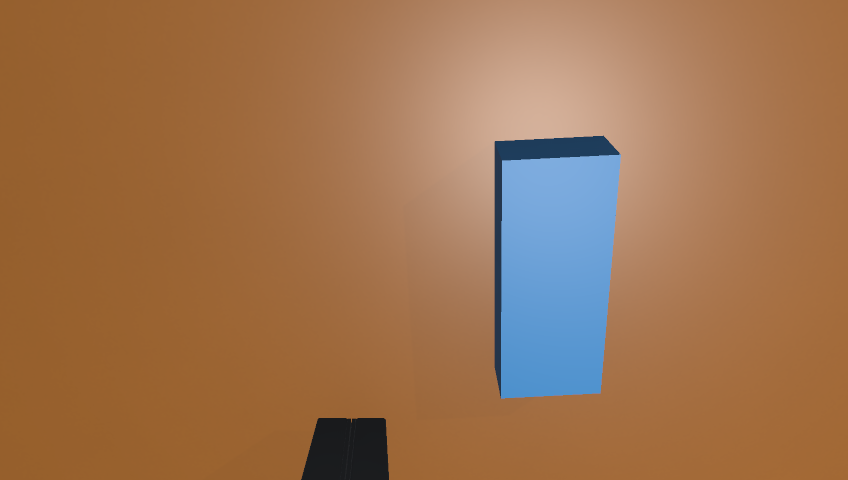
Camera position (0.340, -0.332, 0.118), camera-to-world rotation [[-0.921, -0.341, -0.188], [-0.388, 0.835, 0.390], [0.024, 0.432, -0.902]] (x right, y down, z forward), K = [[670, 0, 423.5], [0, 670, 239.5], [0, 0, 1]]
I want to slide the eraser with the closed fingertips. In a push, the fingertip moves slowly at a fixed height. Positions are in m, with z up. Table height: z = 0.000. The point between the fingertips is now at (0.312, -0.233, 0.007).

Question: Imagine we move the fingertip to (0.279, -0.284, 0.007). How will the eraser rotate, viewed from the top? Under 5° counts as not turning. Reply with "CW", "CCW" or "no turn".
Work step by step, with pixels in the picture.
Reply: The push goes from (352, 443) to (601, 305).
In the picture, it goes mostly right.
The center of mass is at (549, 273).
The push's line passes below the center of mass.
Pushing right, below the center of mass, turns it counterclockwise.
Answer: CCW
